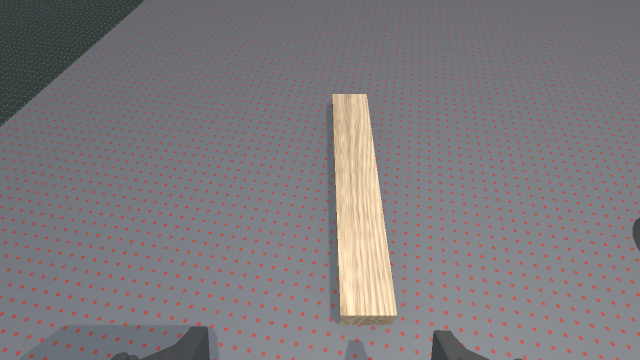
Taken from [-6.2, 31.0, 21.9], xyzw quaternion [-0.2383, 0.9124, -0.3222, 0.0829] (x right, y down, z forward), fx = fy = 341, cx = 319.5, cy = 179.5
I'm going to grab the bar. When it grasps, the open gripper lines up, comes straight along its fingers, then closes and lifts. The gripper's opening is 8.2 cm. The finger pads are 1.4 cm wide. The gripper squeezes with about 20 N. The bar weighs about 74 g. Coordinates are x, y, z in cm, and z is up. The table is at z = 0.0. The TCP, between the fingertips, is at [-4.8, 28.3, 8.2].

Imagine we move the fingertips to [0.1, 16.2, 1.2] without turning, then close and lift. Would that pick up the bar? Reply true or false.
true
